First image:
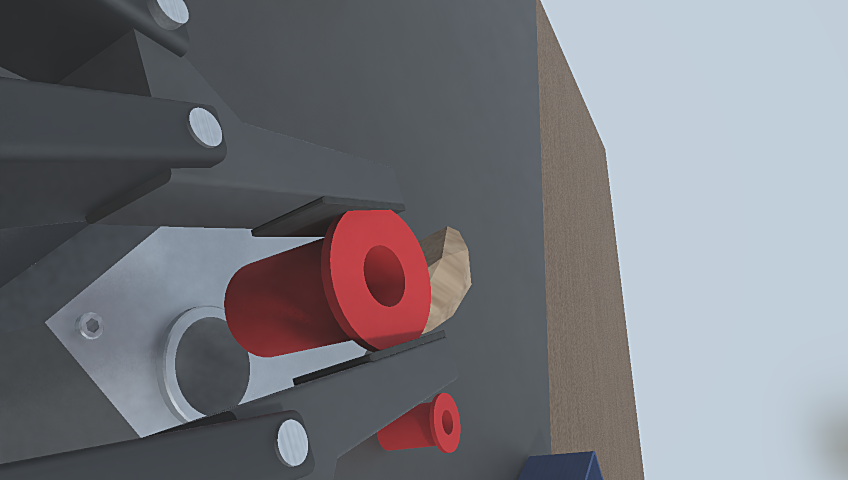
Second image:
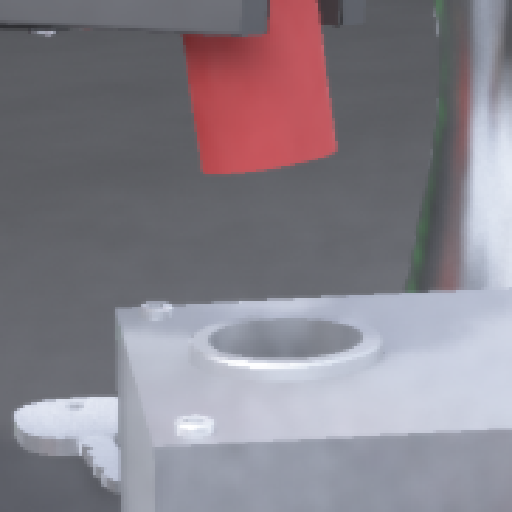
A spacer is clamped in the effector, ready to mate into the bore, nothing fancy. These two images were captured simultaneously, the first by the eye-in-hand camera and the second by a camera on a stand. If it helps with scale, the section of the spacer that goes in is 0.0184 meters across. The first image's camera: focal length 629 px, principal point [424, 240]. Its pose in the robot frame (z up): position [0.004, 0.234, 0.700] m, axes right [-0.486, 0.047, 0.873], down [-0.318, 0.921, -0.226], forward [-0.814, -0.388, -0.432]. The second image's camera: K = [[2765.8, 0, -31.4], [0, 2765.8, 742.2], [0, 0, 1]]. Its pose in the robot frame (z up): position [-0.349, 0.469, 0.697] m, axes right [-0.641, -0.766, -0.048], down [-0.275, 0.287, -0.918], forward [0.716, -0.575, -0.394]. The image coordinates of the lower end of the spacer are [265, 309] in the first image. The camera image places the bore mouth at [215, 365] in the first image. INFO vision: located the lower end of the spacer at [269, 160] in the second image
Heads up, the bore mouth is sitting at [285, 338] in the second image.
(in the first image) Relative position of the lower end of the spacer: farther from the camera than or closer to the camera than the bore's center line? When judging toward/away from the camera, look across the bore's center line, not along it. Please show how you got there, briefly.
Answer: The first image: tip at [265, 309], bore at [215, 365]
The second image: tip at [269, 160], bore at [285, 338]
Let g be the gap along the axis, d the offset away from the first image's camera, and s the offset downward in the first image
s ≈ -9.0 mm
In the first image it looks 10.4 mm out along the axis: 0.7 g + 0.71 d + 0.03 s = 10.4
In the second image it looks 24.0 mm out along the axis: 0.97 g - 0.11 d - 0.24 s = 24.0
Solving: g = 21.8 mm, d = -6.4 mm
So: Closer

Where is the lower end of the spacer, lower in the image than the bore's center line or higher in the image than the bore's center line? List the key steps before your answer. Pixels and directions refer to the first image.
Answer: Tip at [265, 309], bore at [215, 365]
Gap along the axis ≈ 21.9 mm
Pushed straight in, it lands at [184, 328]
Its miss has a component of 43.2 px up in the image
Scale that way ≈ 4.78 px/mm
Offset = 43.2 / 4.78 = 9.0 mm
So: Higher

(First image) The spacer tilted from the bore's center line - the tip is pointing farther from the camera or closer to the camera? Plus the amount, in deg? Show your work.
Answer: Tip at [265, 309]
30 mm back along its center line: [383, 276]
If it were straight, that would be at [399, 277]
The difference has a component of 13.8 px closer to the camera
At about 2.94 px/mm, that's 13.8 / 2.94 = 4.7 mm
Its back end leans asin(4.7 / 30) = 9° that way, so its tip points farther from the camera
So: Farther, 9°
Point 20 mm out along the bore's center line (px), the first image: [287, 351]
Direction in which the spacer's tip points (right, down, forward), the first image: [-0.79, 0.24, 0.57]
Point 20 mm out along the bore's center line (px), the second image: [284, 191]
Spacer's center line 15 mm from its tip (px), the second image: [253, 49]
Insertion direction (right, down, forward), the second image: [0.05, 0.92, 0.39]
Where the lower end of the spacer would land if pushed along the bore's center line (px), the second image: [269, 317]
